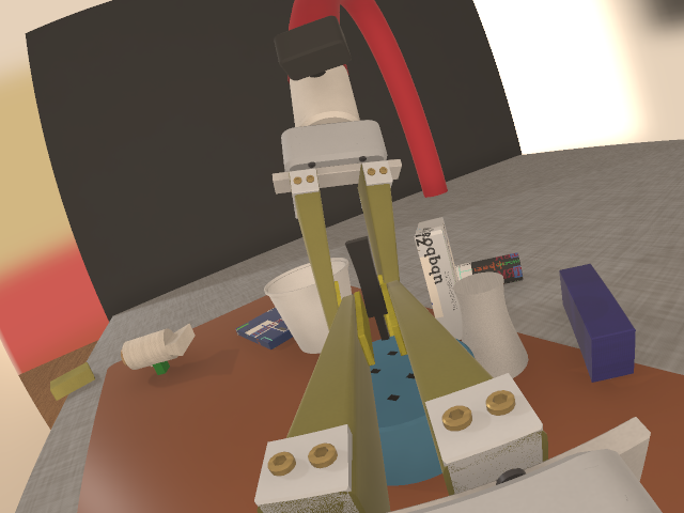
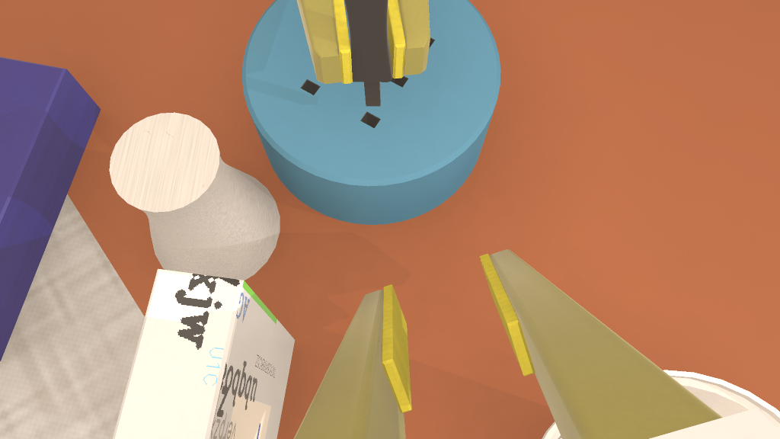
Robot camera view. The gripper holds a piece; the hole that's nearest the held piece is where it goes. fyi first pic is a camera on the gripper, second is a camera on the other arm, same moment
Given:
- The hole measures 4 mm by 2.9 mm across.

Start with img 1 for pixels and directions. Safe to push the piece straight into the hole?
No. Roll the piece 30° clockwise, as seen from its back end. Shift the piece 1.0 mm right. Then slide it straight in.
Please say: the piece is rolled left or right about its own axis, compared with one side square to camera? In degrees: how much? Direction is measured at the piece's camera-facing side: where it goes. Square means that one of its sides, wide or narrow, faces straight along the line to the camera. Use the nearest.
Unclear from this view: somewhere between 30° left and 31° right. I'd look again from closer, or from another side.
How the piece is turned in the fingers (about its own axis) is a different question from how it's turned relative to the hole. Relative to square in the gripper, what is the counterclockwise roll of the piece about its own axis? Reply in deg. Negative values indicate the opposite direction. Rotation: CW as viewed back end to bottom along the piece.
-9
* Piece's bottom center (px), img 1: [385, 338]
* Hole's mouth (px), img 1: [392, 353]
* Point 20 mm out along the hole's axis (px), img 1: [380, 315]
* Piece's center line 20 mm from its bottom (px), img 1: [374, 299]
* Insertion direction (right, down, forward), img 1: [0.30, 0.92, 0.23]
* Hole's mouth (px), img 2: [370, 119]
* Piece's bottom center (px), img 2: [373, 102]
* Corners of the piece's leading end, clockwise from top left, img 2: [366, 97], [380, 97], [380, 106], [365, 106]
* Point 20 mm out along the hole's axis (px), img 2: [368, 78]
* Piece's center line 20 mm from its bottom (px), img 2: [370, 54]
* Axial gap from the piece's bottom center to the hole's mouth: 8.4 mm
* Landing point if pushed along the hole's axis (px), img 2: [374, 118]
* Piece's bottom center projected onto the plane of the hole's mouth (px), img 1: [390, 354]
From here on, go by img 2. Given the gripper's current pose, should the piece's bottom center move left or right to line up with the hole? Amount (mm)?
Left, 0.9 mm
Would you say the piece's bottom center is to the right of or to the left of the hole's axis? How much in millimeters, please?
Right, 0.9 mm
